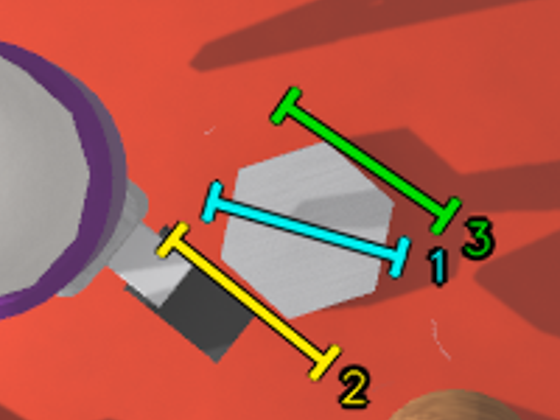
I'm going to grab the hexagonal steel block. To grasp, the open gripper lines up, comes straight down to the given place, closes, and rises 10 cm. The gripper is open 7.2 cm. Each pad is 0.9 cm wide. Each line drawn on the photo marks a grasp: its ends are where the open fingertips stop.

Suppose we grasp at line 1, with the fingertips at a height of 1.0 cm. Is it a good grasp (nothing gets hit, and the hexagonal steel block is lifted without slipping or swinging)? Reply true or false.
true
